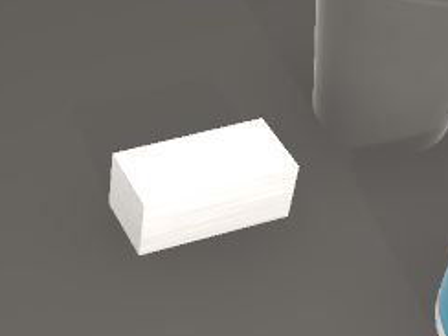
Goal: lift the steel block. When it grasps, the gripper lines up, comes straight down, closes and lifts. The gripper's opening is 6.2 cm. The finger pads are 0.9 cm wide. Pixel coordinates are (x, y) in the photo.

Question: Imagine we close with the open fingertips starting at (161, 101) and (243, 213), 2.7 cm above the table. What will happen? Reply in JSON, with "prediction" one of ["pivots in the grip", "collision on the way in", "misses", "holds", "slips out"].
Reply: {"prediction": "misses"}
